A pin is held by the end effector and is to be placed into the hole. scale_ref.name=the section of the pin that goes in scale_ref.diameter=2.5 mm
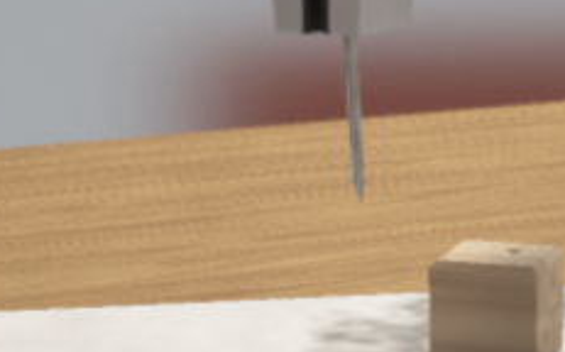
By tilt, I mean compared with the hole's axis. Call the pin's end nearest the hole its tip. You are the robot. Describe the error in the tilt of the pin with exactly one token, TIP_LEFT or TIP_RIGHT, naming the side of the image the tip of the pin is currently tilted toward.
TIP_RIGHT

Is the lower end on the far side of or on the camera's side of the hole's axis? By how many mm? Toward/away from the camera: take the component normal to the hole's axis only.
camera's side, 17.8 mm

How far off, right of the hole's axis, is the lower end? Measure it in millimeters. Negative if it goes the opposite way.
-31.3

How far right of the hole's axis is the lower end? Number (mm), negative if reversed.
-31.3
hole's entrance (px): (513, 250)
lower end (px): (360, 202)
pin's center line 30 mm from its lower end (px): (350, 53)
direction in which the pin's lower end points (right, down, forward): [0.08, 0.98, 0.18]
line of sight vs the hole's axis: 76 deg
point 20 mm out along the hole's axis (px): (513, 157)
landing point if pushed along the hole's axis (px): (362, 272)
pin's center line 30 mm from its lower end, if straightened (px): (356, 53)
